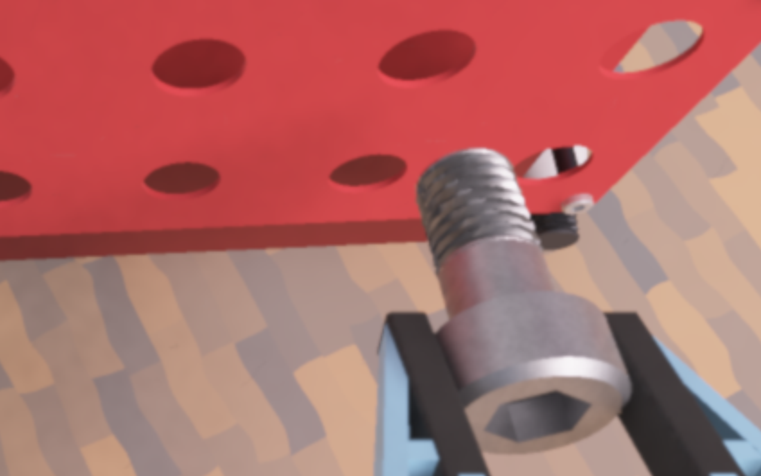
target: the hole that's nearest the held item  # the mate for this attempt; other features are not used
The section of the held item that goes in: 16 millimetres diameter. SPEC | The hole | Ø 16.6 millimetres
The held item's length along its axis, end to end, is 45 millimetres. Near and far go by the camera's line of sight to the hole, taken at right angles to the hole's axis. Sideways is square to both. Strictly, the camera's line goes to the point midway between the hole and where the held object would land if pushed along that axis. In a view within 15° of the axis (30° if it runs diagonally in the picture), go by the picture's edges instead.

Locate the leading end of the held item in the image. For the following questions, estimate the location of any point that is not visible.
[462, 179]
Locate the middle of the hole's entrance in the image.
[426, 60]
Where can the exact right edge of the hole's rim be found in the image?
[476, 46]
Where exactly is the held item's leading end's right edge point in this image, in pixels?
[507, 167]
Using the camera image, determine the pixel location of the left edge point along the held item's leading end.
[417, 192]
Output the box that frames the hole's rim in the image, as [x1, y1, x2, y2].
[378, 29, 476, 87]
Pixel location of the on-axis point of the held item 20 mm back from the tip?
[491, 274]
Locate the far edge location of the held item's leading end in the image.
[468, 206]
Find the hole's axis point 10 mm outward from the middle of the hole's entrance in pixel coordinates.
[436, 108]
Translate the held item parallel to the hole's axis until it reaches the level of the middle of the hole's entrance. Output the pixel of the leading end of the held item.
[436, 62]
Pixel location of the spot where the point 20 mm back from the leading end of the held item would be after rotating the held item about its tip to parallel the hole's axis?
[486, 291]
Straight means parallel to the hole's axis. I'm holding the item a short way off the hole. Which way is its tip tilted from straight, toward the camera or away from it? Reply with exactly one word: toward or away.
away
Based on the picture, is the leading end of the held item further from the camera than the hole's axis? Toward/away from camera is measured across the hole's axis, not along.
Yes
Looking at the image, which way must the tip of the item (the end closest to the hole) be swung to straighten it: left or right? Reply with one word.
right
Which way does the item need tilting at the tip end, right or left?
Right
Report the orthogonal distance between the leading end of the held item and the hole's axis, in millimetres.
2.2
